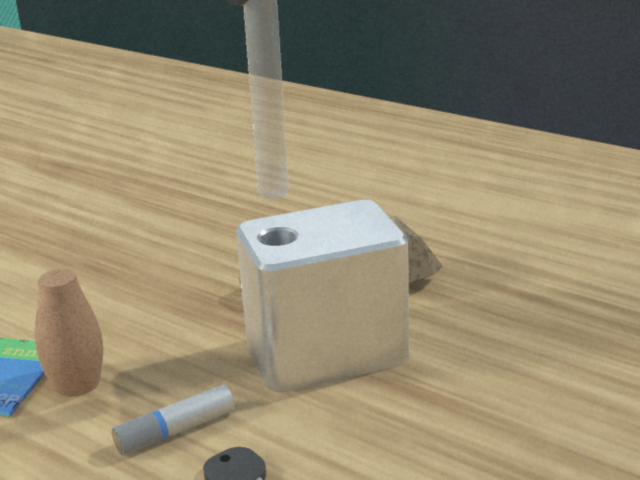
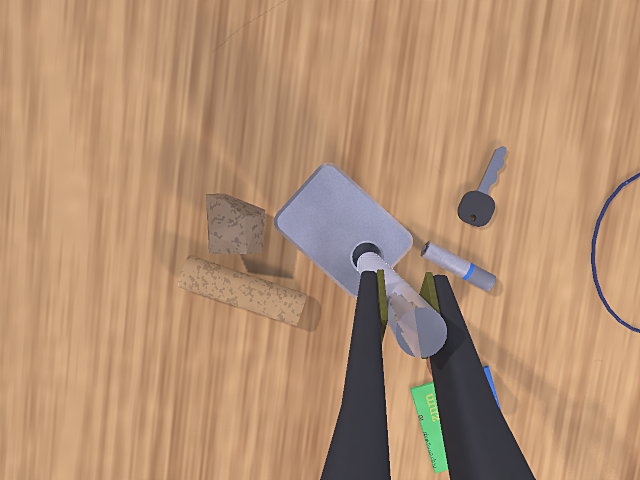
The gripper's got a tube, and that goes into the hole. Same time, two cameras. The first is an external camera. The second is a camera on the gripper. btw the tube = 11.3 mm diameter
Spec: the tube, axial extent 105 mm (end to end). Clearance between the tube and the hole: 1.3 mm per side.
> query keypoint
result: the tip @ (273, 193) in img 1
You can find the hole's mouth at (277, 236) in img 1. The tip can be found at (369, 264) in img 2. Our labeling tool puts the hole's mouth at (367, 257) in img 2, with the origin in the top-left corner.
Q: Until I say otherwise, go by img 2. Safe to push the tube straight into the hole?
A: Yes. It's lined up and straight, so slide it straight in.
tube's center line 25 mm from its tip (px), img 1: (269, 129)
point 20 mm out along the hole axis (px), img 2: (372, 263)
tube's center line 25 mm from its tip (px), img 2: (376, 273)
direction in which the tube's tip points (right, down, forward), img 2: [-0.01, -0.09, 1.00]
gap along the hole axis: 17.1 mm
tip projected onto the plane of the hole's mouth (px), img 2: (365, 259)
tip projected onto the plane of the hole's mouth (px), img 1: (276, 235)
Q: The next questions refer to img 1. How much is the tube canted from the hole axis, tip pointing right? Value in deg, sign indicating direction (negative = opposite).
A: 0
